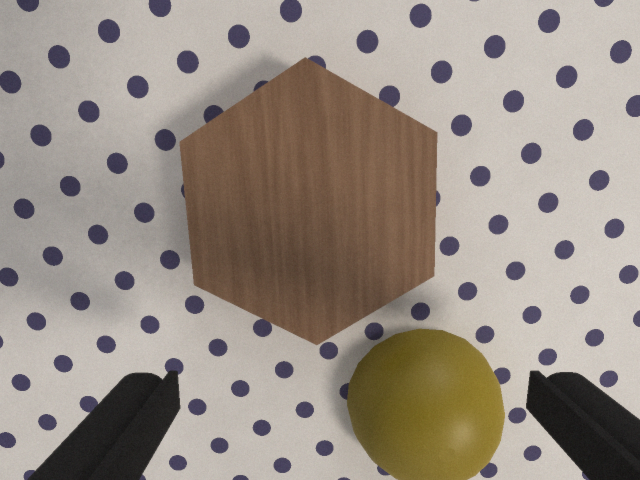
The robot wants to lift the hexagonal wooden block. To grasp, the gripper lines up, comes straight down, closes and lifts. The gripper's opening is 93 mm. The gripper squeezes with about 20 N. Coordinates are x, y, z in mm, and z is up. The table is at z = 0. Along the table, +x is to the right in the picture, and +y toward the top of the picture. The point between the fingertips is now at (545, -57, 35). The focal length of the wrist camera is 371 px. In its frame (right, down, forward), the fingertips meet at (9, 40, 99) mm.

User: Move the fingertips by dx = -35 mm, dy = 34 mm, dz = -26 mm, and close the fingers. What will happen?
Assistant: A finger hits the hexagonal wooden block on the way in.
